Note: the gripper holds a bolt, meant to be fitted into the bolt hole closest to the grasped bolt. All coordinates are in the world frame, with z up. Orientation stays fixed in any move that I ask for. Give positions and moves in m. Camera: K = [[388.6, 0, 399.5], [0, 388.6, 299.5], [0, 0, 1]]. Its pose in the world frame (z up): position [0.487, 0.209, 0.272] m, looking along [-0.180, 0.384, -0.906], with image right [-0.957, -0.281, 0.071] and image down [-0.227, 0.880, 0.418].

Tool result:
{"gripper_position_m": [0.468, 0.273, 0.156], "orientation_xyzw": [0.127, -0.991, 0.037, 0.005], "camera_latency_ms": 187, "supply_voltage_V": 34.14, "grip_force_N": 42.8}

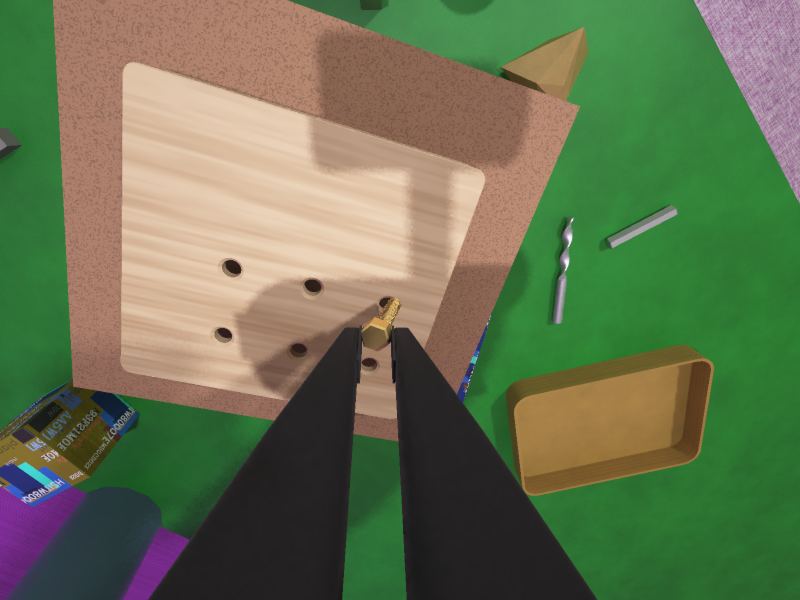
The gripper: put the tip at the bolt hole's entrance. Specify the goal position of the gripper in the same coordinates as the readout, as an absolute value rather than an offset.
[0.469, 0.279, 0.145]
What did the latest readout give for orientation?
[0.127, -0.991, 0.037, 0.005]
